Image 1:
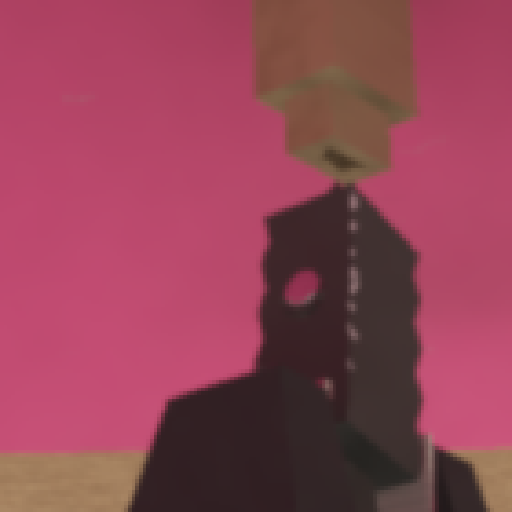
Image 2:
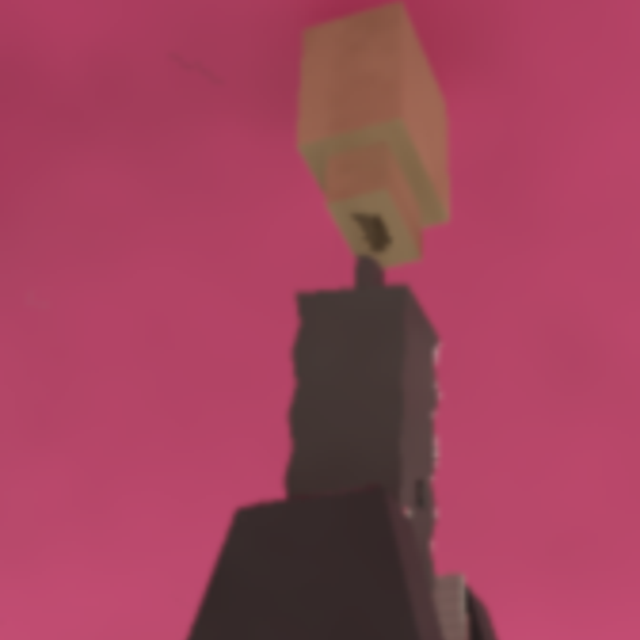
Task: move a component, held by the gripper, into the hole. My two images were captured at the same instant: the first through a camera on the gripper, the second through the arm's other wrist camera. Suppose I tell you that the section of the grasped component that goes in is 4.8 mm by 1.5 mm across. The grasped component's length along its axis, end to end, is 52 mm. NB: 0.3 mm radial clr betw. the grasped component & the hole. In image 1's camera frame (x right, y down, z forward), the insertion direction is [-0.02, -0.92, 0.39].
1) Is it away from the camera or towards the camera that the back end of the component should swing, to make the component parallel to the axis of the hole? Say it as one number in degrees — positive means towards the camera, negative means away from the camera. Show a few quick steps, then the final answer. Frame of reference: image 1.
If it were straight, the component would be seen about 66° from end-on
It's seen about 50° from end-on
Its back end leans 66 - 50 = 16° towards the camera, so its leading end points away from the camera
=> -16

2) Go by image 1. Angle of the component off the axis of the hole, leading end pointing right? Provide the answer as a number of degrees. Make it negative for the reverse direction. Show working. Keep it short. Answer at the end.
Leading end at [343, 196]
20 mm back along its center line: [339, 383]
If it were straight, that would be at [353, 409]
The difference has a component of 12.5 px left
At about 11.98 px/mm, that's 12.5 / 11.98 = 1.0 mm
Its back end leans asin(1.0 / 20) = 3° that way, so its leading end points right
=> 3

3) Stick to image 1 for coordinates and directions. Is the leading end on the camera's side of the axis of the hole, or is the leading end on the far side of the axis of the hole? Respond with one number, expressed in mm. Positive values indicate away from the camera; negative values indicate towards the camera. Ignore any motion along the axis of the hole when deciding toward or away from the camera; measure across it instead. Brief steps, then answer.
Image 1: leading end at [343, 196], hole at [340, 161]
Image 2: leading end at [372, 265], hole at [374, 232]
Let g be the gap along the axis, d the offset away from image 1's camera, and s the offset to the right in image 1
s ≈ 0.2 mm
In image 1 it looks 3.2 mm out along the axis: 0.9 g + 0.44 d = 3.2
In image 2 it looks 2.7 mm out along the axis: 0.74 g - 0.65 d - 0.18 s = 2.7
Solving: g = 3.6 mm, d = -0.1 mm
=> -0.1

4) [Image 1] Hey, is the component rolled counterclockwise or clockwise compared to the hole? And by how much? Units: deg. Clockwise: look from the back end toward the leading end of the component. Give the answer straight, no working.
clockwise, 5°

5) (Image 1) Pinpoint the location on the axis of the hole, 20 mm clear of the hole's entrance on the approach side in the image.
[349, 369]

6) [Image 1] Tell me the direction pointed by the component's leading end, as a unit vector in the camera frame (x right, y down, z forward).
[0.05, -0.78, 0.62]

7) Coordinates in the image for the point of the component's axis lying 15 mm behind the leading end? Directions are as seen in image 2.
[365, 438]

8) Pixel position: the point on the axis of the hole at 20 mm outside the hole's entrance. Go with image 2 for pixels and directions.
[372, 428]

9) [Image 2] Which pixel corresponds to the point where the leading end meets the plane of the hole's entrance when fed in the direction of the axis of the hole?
[372, 232]

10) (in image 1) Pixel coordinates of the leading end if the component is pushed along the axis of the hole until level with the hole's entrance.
[341, 161]
